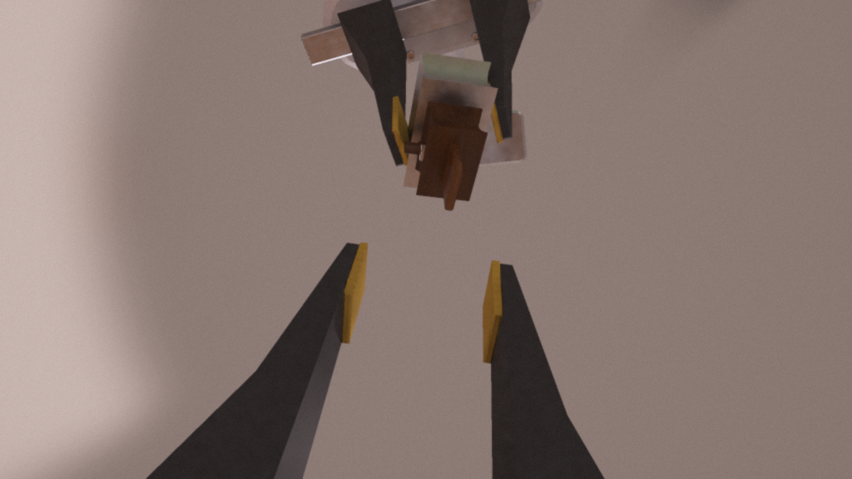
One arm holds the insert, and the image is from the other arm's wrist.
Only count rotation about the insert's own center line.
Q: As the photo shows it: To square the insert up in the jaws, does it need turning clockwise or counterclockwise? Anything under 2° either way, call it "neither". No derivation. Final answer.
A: Counterclockwise

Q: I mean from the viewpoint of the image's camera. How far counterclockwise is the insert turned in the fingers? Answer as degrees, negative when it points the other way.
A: -25

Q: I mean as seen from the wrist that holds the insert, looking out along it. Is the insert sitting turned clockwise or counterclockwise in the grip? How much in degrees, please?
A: Counterclockwise, 25°
